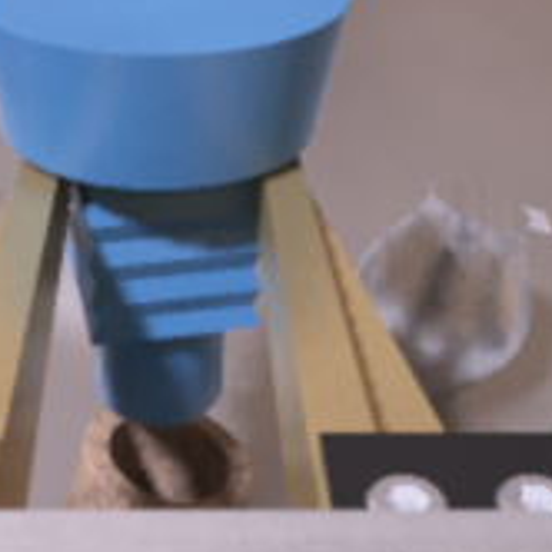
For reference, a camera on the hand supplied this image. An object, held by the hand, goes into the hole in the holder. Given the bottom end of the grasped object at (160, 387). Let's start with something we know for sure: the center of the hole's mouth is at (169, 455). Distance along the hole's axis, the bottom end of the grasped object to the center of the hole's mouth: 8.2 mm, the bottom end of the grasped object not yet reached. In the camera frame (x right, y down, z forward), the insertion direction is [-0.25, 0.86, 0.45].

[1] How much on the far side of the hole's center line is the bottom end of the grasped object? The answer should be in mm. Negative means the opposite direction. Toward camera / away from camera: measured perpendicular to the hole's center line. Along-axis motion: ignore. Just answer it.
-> 2

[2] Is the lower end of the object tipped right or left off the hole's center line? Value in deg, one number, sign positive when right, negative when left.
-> 14

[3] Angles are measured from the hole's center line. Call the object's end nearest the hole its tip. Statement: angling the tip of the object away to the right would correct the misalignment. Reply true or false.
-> false
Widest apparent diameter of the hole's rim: 127 px
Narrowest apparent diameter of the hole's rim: 83 px
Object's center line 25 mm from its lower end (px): (159, 212)
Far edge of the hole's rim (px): (181, 418)
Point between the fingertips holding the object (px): (162, 150)
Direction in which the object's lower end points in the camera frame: [0.00, 0.89, 0.46]
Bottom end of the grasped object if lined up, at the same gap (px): (186, 406)
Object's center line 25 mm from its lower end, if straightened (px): (212, 219)
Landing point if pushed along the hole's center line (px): (144, 437)
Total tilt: 14°
